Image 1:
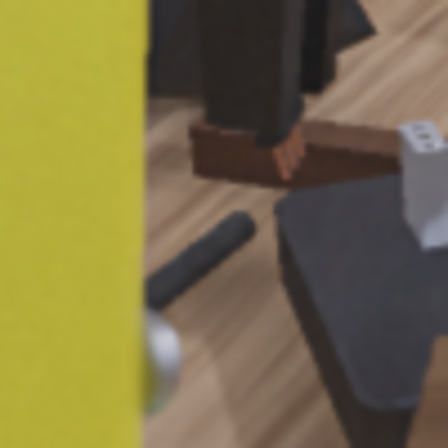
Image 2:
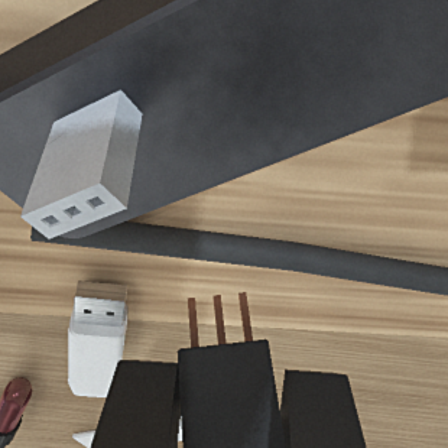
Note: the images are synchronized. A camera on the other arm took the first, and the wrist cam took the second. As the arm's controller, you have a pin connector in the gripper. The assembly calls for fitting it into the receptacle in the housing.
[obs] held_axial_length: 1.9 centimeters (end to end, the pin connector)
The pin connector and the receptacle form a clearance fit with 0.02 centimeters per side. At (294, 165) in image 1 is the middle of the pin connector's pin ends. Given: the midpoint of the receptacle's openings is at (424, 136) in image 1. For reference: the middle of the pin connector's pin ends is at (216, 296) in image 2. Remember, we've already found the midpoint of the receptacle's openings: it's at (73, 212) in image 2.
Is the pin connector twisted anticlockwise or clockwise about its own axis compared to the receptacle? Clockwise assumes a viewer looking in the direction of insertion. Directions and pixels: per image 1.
Clockwise
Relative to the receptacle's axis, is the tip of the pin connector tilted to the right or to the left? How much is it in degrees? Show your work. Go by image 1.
Tip at (294, 165)
10 mm back along its center line: (275, 110)
If it were straight, that would be at (289, 106)
The difference has a component of 13.9 px to the left
At about 6.51 px/mm, that's 13.9 / 6.51 = 2.1 mm
Its back end leans asin(2.1 / 10) = 12° that way, so its tip points to the right
=> 12° right
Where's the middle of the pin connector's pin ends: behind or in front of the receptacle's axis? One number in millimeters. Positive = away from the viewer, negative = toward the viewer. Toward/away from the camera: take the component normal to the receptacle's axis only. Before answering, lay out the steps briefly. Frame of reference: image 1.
Image 1: tip at (294, 165), receptacle at (424, 136)
Image 2: tip at (216, 296), receptacle at (73, 212)
Let g be the gap along the axis, d the offset away from image 1's camera, and s the offset to the right in image 1
s ≈ -20.9 mm
In image 1 it looks -3.3 mm out along the axis: 0.92 g + 0.39 d + 0.01 s = -3.3
In image 2 it looks 21.6 mm across the axis (right is positive): -0.79 d - 0.61 s = 21.6
Solving: g = 1.4 mm, d = -11.2 mm
=> -11.2
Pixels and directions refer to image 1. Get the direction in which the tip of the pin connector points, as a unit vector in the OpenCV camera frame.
[0.25, 0.89, 0.37]
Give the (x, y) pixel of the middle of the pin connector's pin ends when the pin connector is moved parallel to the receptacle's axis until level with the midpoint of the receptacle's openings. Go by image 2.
(216, 285)
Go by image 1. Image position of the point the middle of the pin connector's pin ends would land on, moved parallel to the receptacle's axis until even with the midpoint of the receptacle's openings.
(295, 175)
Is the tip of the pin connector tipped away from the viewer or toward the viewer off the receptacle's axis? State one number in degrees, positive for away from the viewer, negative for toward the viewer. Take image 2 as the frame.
-10
